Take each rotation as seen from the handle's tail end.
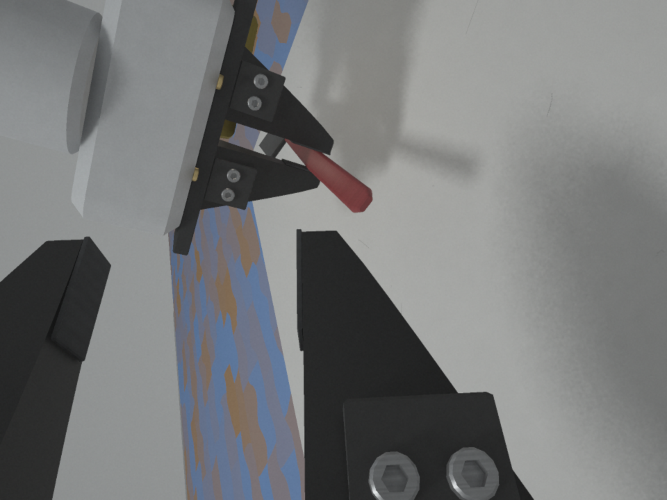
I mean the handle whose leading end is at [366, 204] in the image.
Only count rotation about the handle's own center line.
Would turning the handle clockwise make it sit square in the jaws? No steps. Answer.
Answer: Yes
